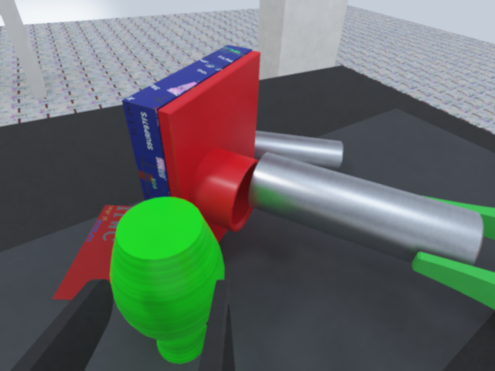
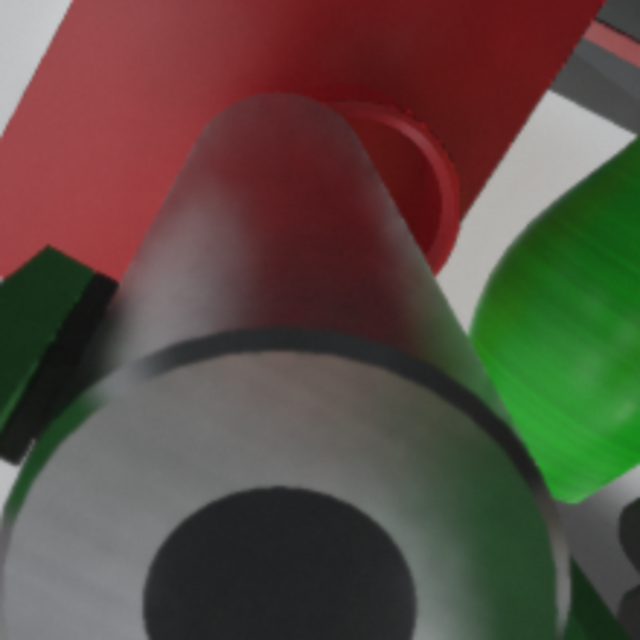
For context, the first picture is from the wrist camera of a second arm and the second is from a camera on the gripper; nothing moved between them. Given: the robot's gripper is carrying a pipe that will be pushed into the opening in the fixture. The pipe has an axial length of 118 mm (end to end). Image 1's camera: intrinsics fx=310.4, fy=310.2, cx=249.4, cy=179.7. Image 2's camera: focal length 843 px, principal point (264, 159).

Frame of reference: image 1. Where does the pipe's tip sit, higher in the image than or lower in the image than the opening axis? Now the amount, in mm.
Higher, 12.1 mm
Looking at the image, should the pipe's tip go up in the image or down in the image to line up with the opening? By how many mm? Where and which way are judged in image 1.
Down, 12.1 mm
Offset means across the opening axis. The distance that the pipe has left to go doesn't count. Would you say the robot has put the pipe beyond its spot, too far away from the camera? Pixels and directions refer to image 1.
Yes
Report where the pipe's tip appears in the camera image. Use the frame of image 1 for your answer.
(260, 180)
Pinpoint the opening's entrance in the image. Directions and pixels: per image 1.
(247, 196)
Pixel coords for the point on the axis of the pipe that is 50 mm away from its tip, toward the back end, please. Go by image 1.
(338, 204)
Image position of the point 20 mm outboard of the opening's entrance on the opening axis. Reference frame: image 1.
(278, 206)
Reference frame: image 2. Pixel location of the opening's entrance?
(349, 211)
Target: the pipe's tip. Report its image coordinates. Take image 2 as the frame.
(277, 184)
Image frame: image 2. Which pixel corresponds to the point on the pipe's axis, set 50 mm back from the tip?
(278, 264)
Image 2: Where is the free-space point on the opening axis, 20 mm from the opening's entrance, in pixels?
(359, 239)
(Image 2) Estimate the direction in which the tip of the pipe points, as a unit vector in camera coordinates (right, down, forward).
[0.01, -0.20, 0.98]
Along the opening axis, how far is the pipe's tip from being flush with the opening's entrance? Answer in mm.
1.7 mm
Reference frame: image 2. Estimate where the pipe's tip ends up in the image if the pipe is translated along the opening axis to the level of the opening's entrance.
(277, 182)
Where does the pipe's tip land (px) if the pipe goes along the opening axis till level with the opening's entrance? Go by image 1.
(257, 179)
